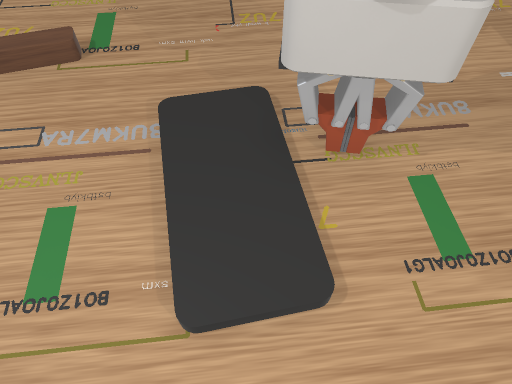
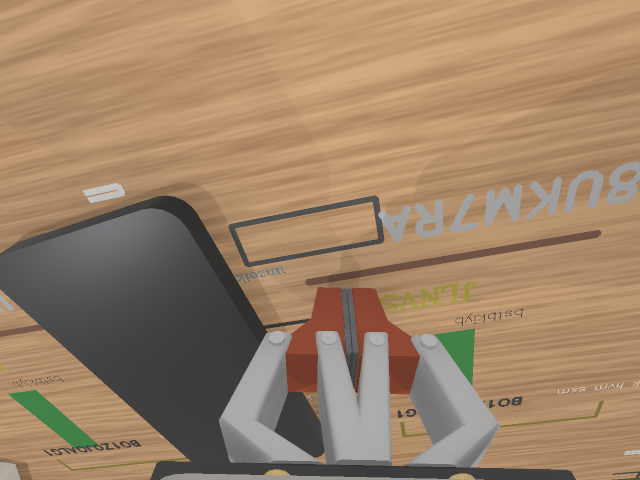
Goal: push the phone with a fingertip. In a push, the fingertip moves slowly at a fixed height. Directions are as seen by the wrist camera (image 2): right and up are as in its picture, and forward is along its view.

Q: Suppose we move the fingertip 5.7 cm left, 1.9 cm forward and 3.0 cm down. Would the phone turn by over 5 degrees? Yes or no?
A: No

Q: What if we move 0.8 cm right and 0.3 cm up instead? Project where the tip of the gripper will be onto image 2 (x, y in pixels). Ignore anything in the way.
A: (366, 298)

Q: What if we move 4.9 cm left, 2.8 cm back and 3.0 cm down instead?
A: (184, 430)

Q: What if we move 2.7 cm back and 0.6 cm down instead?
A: (352, 344)

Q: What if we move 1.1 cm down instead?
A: (345, 336)

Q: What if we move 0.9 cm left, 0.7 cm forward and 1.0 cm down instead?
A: (322, 327)
